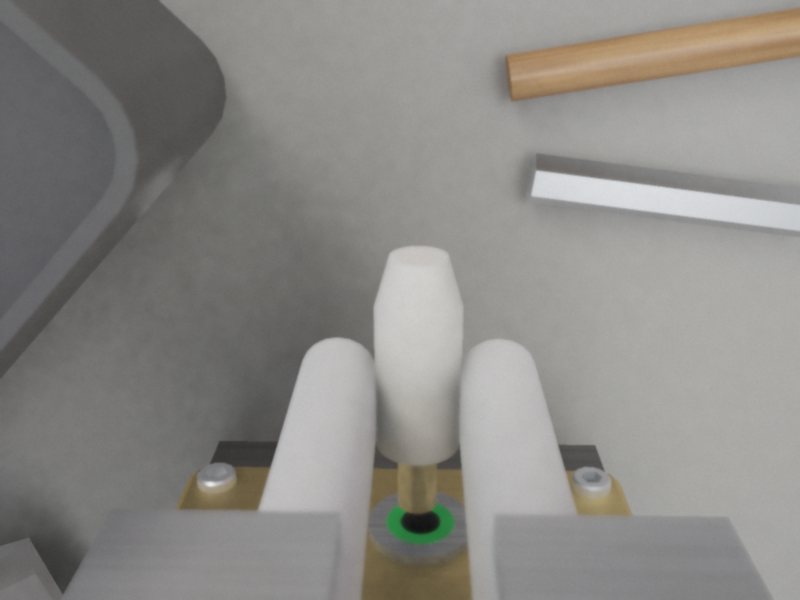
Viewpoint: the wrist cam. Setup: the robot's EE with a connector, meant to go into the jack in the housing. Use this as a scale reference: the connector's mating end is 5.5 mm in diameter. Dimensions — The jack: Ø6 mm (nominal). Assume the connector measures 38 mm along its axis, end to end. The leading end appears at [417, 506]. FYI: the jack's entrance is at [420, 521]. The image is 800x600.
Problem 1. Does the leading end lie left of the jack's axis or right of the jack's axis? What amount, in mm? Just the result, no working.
0 mm
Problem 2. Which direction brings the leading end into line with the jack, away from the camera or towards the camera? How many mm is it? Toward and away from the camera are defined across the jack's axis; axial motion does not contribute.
2 mm away
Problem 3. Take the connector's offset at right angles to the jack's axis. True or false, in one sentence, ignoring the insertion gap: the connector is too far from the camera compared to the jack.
False, it is not too far from the camera.
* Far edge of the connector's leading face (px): [417, 497]
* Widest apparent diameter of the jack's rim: 40 px
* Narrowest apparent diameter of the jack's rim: 26 px
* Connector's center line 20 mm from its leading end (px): [418, 384]
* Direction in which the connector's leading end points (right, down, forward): [0.00, 0.92, 0.39]
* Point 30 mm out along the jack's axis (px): [422, 340]
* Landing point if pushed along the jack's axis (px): [417, 529]
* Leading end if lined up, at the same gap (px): [420, 497]
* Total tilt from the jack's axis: 0°
